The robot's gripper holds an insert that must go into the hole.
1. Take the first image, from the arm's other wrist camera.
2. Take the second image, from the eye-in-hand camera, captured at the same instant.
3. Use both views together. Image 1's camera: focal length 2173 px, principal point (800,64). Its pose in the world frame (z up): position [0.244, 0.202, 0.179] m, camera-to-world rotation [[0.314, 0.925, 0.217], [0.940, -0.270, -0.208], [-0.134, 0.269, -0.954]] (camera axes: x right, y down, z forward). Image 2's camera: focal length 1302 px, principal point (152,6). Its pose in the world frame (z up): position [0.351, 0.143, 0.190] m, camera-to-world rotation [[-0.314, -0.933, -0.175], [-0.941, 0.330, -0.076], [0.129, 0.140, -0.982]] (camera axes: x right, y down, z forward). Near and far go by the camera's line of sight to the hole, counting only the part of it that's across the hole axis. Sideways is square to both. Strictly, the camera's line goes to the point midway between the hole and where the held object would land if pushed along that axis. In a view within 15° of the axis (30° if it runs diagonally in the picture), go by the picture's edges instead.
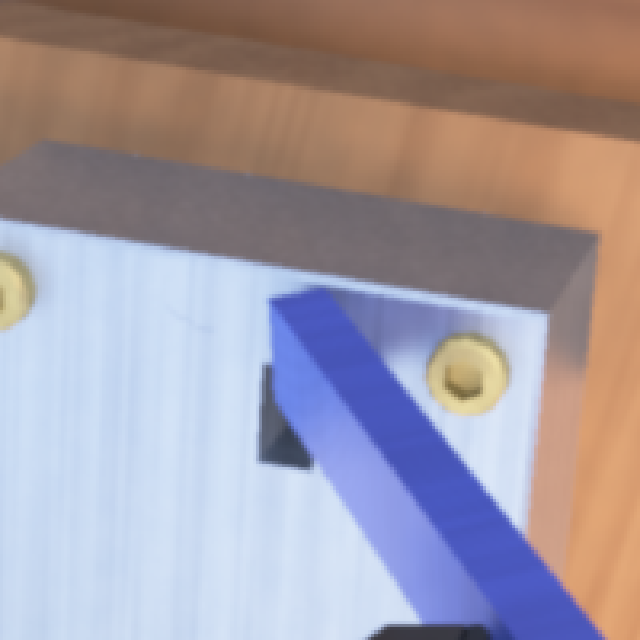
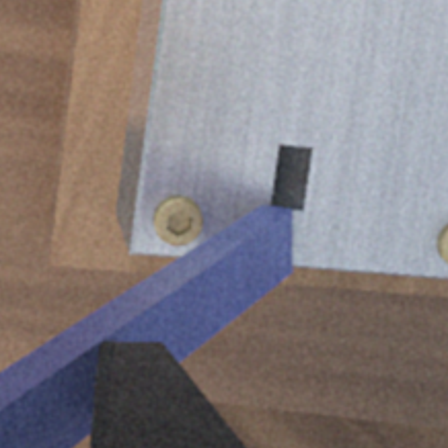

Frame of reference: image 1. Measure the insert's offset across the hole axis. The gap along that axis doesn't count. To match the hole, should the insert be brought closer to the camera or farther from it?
Farther

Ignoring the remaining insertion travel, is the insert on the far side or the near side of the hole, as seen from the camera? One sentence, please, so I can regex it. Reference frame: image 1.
It is on the near side.

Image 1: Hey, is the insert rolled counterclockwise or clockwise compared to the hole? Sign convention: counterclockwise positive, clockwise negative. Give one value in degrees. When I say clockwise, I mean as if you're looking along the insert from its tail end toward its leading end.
7.3

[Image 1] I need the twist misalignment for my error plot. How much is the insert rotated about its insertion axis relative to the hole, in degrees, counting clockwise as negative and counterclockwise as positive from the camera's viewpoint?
7.3°

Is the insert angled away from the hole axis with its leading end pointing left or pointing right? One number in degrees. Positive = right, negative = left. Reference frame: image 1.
-26.2

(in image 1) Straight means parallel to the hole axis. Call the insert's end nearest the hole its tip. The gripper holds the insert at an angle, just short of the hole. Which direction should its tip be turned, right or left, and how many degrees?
Right, 26.2 degrees
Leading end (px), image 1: (299,344)
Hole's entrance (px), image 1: (287,417)
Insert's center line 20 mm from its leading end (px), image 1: (376,449)
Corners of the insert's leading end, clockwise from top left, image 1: (267,297), (324,287), (331,389), (275,400)
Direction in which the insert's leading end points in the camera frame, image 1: [-0.46, -0.25, 0.85]
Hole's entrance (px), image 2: (291,177)
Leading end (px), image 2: (276,238)
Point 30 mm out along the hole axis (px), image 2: (356,253)
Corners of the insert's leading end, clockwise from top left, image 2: (261,204), (293,209), (292,272), (260,267)
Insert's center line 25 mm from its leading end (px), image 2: (192,299)
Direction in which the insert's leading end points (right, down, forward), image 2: [0.46, -0.11, 0.88]
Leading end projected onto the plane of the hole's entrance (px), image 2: (272,233)
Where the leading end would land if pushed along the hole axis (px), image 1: (310,331)

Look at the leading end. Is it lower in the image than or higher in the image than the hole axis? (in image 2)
Lower

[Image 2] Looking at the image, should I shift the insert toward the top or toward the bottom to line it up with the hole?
Shift it toward the top of the image.
